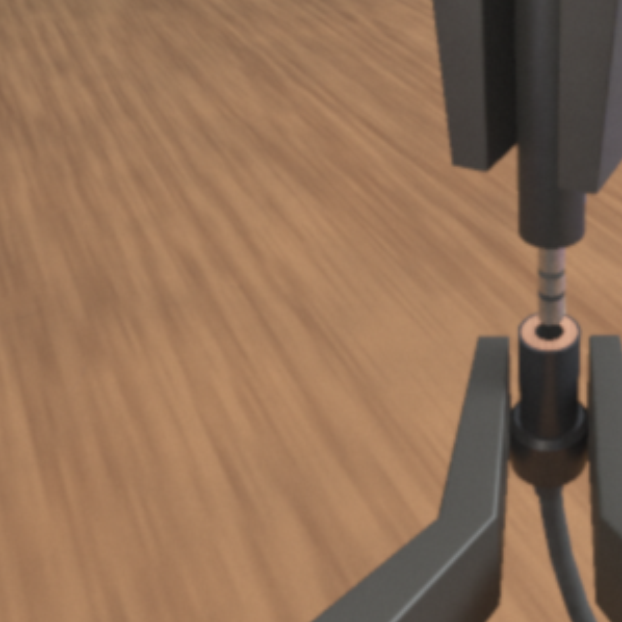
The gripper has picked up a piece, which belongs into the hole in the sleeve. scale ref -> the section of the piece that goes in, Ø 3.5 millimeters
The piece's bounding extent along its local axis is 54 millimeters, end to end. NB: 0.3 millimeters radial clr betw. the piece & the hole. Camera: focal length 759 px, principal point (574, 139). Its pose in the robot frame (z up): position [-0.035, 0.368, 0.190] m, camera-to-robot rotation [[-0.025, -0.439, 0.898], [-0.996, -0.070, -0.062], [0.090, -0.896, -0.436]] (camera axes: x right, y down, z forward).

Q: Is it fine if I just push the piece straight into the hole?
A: Yes. It's lined up and straight, so slide it straight in.

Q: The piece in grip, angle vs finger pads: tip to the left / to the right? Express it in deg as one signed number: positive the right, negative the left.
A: 0

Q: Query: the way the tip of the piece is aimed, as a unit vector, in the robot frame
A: [-0.01, -0.07, -1.00]

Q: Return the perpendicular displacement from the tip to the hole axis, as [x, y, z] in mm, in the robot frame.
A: [0.1, 0.2, 0.0]

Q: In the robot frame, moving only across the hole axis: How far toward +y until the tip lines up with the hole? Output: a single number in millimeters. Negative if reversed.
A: 0

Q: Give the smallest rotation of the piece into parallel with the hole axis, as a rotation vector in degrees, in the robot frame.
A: [0, 0, 0]
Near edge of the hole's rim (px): (549, 341)
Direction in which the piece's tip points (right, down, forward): [-0.02, 0.90, 0.43]
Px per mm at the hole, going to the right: 7.4
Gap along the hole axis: 2 mm
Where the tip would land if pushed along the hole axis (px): (551, 331)
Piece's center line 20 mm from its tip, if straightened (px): (552, 189)
